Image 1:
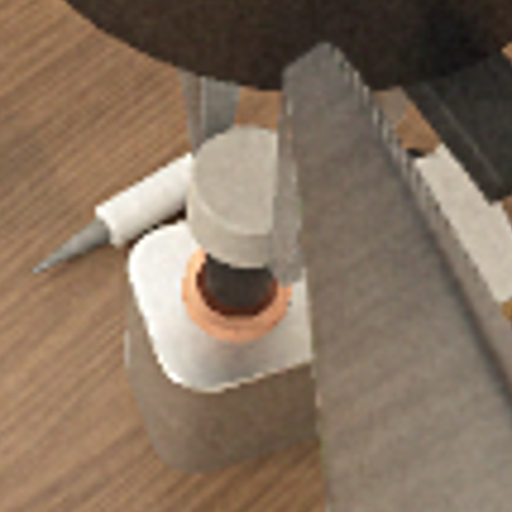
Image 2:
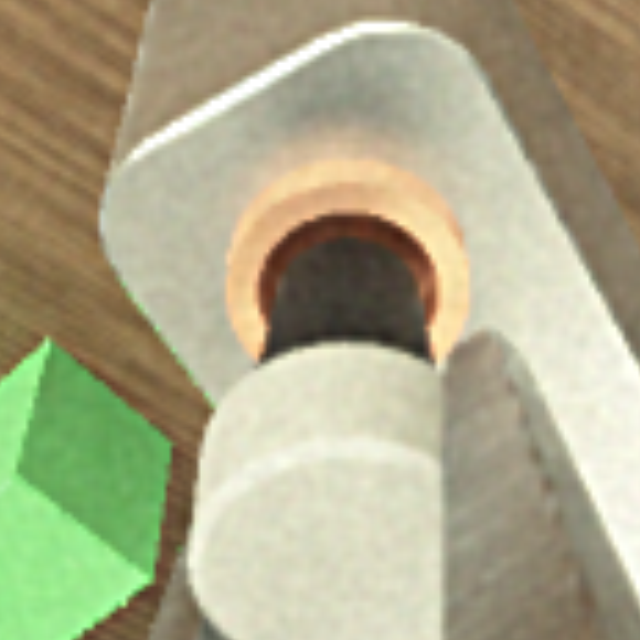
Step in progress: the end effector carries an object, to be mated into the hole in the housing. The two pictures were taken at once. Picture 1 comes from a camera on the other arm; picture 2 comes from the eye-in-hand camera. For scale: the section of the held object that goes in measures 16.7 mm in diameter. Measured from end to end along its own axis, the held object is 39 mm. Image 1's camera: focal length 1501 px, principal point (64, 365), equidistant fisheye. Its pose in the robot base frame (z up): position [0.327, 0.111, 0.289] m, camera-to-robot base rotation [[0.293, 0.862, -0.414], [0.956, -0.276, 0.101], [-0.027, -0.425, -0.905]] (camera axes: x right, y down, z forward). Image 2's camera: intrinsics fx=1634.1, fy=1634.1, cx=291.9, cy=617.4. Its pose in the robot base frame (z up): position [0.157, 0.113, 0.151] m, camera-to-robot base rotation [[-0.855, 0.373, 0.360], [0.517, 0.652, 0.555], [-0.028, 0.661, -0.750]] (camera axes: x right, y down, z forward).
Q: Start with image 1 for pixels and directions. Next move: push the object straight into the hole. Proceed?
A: Yes. It's lined up and straight, so slide it straight in.

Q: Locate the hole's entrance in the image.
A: (237, 282)

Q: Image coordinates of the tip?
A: (238, 278)

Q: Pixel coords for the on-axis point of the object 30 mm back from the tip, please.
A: (249, 202)

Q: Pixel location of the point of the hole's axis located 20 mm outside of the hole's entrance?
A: (245, 233)

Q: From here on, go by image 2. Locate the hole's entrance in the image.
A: (348, 295)

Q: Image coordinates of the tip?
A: (347, 304)

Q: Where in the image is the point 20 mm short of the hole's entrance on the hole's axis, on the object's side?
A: (347, 417)

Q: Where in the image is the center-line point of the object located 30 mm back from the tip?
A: (346, 500)

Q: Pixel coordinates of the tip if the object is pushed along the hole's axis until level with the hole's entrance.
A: (347, 295)

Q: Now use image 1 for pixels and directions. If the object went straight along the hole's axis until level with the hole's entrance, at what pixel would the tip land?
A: (237, 282)

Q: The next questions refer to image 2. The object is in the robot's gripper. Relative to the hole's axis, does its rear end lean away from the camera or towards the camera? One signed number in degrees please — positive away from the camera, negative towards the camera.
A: 0
